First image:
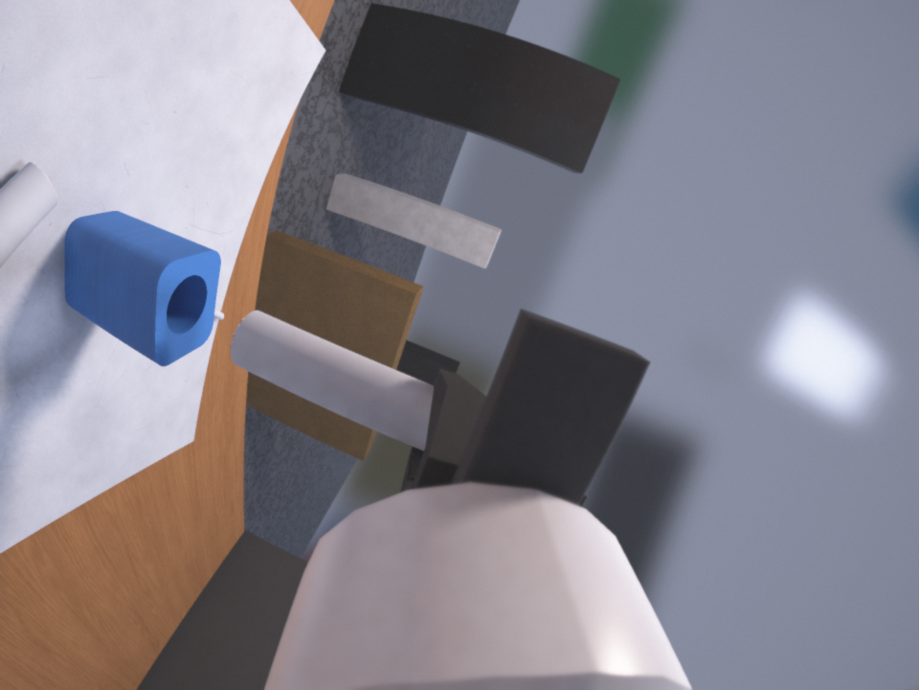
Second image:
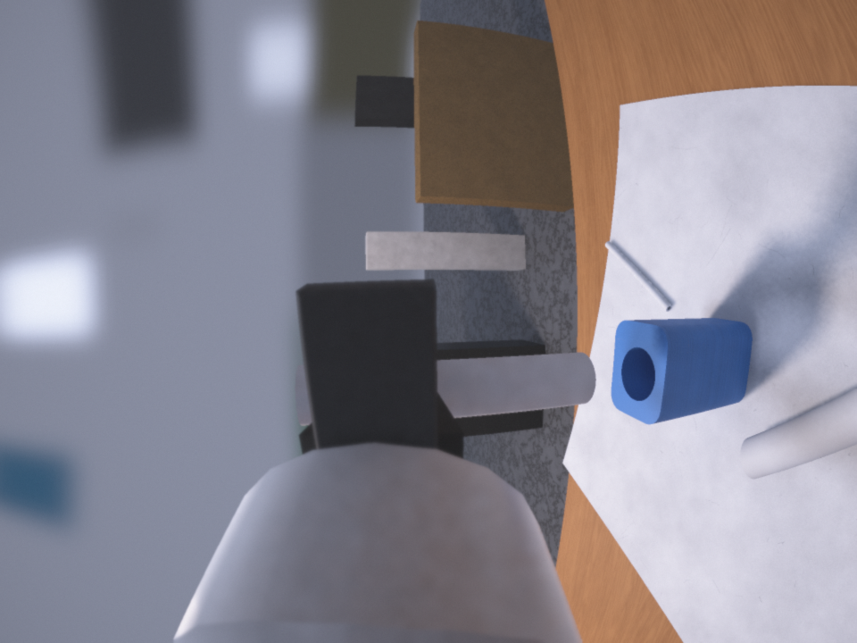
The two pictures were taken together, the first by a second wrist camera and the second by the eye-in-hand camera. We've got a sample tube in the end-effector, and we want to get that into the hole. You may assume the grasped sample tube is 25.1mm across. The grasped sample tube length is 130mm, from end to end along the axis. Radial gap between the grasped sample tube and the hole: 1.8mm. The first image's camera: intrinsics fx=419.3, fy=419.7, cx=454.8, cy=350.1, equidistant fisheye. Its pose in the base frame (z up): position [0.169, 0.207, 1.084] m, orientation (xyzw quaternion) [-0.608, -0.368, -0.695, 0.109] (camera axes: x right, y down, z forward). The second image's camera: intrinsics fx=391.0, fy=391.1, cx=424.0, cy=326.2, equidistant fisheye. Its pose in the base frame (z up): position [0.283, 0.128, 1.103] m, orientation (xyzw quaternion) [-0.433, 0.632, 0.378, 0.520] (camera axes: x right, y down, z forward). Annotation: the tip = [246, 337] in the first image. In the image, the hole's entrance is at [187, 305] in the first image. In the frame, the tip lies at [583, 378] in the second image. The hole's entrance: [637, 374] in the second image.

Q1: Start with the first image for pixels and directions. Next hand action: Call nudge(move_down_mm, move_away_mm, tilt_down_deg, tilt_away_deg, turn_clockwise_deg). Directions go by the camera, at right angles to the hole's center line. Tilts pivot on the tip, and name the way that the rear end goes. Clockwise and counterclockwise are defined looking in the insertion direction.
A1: nudge(-1.3, -0.4, 0, 0, 0)
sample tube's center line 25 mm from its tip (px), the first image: [294, 359]
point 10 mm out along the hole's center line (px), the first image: [202, 312]
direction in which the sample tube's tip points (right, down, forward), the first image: [-0.93, -0.38, 0.01]
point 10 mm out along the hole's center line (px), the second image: [623, 375]
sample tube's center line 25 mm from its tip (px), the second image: [537, 382]
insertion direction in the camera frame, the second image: [0.98, -0.03, 0.17]
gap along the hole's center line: 36.2 mm
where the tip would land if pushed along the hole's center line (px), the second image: [638, 371]
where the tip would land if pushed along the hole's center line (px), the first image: [186, 307]
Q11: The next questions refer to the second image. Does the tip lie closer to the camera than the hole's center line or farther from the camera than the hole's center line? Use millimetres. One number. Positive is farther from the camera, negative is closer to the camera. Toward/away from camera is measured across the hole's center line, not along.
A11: -0.8
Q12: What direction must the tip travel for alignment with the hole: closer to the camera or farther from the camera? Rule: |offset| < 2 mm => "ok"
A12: ok
